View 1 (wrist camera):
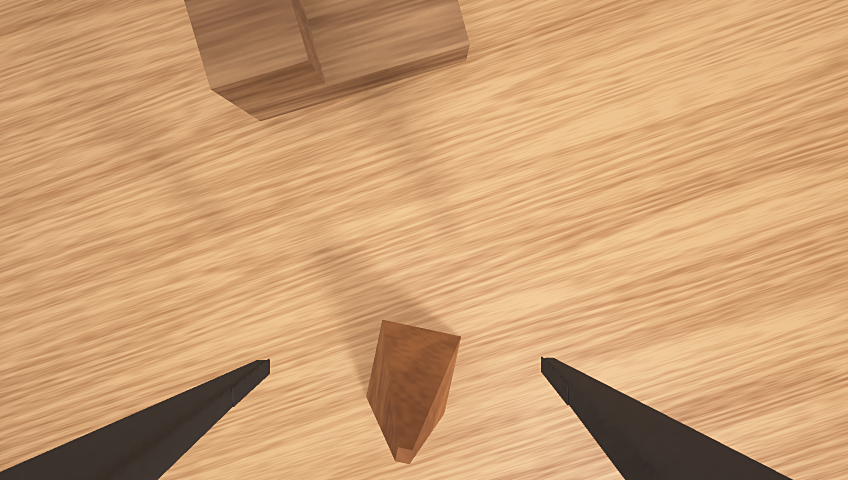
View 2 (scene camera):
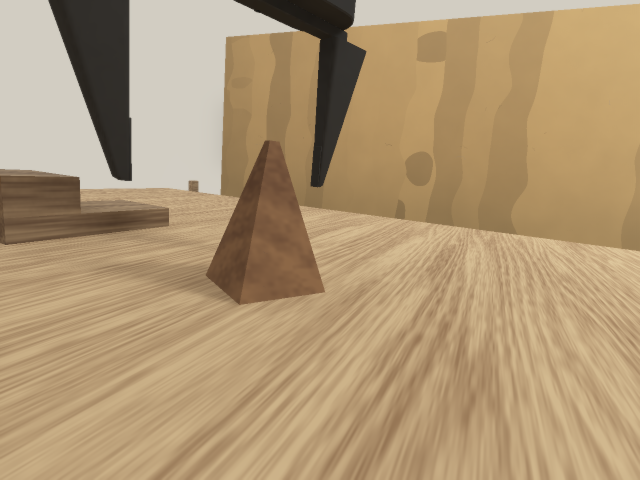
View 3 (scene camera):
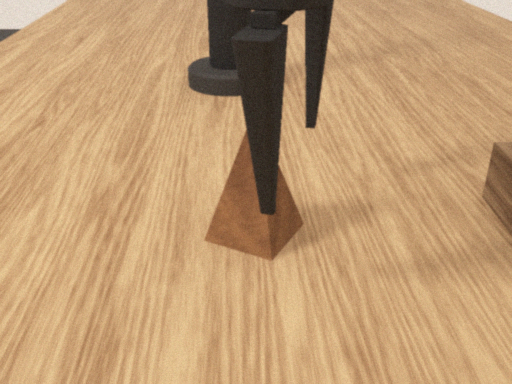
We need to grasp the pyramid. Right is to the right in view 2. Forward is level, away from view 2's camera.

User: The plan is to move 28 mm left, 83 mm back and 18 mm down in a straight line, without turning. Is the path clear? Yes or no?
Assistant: No
